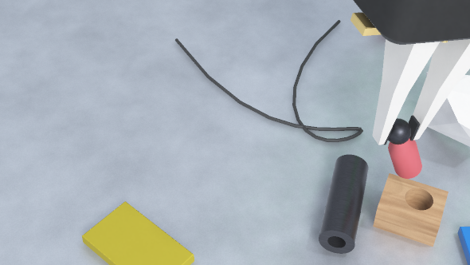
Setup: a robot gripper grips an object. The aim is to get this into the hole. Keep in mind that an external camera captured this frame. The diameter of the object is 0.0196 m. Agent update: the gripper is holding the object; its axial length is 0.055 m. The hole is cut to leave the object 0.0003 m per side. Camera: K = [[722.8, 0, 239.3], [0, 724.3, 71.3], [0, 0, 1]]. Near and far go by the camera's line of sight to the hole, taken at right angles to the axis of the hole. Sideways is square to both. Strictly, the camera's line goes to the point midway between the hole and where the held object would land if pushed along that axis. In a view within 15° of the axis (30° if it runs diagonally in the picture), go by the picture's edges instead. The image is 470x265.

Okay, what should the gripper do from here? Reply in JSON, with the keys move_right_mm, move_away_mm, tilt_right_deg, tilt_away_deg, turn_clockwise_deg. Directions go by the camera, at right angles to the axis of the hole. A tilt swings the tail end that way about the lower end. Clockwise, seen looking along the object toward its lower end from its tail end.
{"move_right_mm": 13.0, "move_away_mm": -9.6, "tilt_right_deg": 15, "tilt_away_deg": 15, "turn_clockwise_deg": 0}

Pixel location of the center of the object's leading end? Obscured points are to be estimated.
[408, 167]

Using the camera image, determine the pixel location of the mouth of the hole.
[419, 199]

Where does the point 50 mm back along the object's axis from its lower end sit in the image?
[396, 128]

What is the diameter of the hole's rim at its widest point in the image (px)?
29 px

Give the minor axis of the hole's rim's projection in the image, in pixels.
21 px

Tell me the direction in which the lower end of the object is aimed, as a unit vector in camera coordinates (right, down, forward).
[0.32, 0.61, 0.72]

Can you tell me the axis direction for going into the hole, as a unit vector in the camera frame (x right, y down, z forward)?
[-0.02, 0.75, 0.66]

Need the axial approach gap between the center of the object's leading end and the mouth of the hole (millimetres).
19 mm

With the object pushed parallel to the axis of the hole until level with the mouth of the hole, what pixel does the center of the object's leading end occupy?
[403, 184]

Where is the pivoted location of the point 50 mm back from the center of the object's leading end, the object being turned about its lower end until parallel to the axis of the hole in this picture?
[421, 117]
